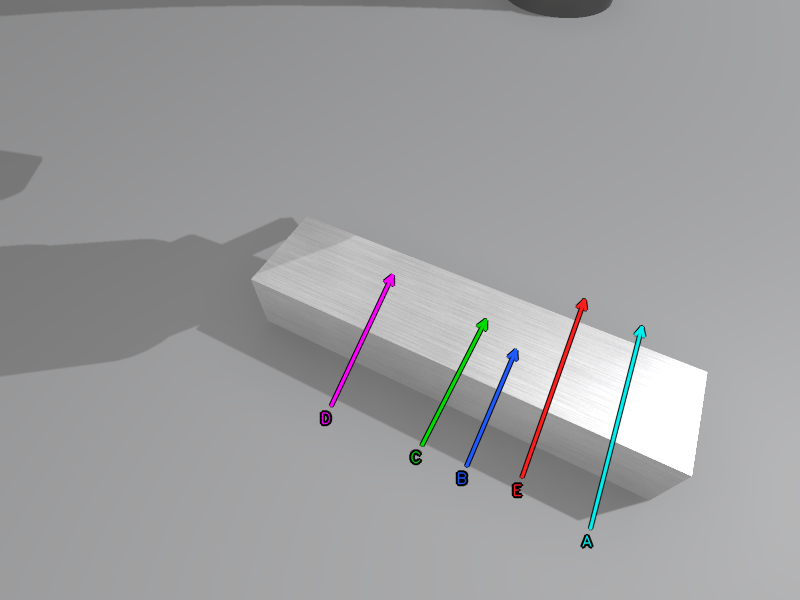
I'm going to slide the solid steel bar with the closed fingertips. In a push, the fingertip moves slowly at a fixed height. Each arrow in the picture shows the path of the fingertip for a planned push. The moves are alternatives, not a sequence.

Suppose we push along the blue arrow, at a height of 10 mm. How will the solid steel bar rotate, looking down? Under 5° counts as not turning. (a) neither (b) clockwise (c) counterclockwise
c

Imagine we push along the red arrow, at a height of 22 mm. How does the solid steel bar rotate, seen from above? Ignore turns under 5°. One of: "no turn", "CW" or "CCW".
CCW

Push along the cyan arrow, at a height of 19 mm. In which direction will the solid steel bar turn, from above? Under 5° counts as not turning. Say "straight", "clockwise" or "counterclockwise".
counterclockwise
